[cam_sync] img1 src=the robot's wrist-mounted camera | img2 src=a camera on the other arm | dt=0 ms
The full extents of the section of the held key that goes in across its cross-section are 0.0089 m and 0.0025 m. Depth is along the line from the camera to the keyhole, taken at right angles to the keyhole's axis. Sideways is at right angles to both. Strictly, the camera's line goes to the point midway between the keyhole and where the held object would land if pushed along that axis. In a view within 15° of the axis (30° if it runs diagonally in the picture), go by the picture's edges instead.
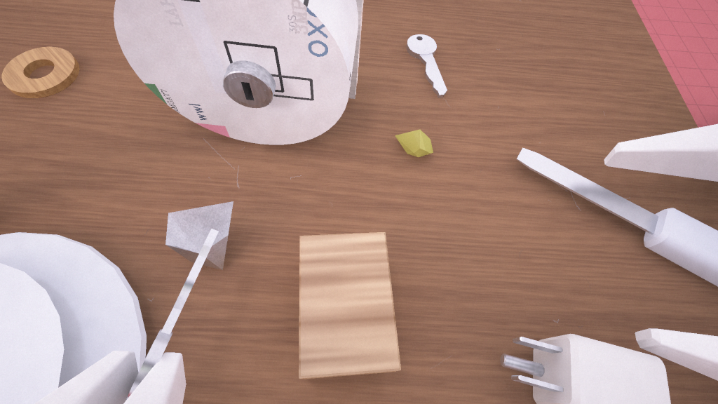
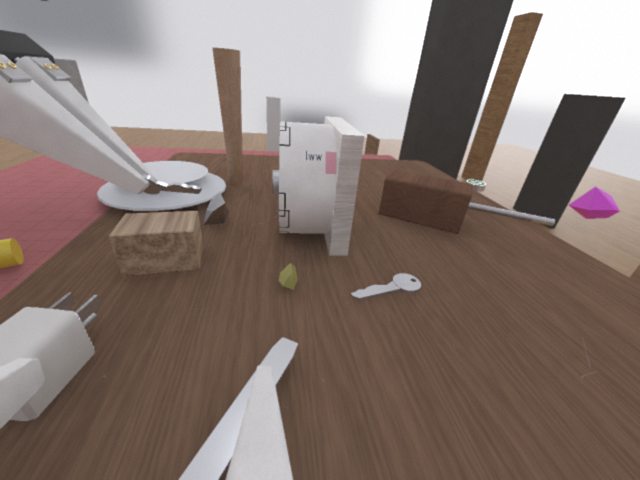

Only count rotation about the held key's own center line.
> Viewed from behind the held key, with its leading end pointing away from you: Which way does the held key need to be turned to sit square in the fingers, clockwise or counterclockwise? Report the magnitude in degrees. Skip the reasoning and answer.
Counterclockwise, 24 deg
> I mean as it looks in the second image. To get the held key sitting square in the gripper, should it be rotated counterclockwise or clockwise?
Clockwise
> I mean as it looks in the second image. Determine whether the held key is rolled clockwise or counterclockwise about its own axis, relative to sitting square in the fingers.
Counterclockwise
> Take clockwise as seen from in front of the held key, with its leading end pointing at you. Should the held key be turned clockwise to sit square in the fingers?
Yes
